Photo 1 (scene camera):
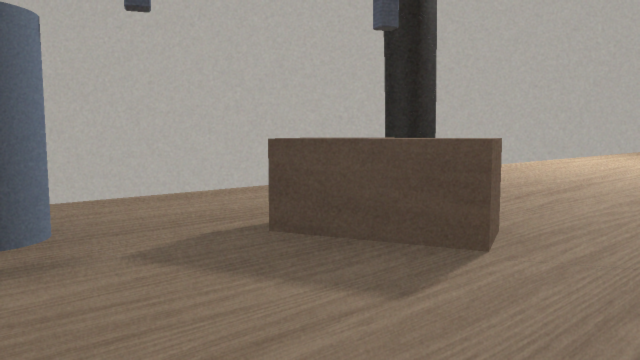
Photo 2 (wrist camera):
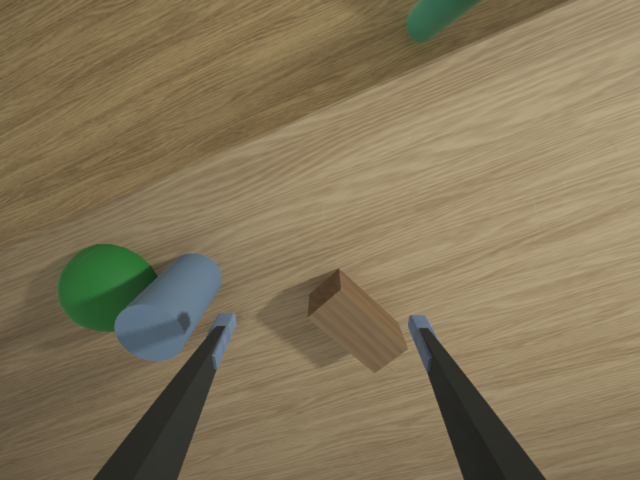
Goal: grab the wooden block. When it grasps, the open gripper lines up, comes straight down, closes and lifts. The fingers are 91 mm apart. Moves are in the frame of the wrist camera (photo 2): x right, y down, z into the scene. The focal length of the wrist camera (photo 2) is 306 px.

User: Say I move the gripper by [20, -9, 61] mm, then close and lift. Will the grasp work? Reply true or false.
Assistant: false

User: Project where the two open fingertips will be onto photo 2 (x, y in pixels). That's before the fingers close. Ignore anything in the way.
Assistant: [286, 285] and [411, 287]

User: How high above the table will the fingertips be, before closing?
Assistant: 18 mm
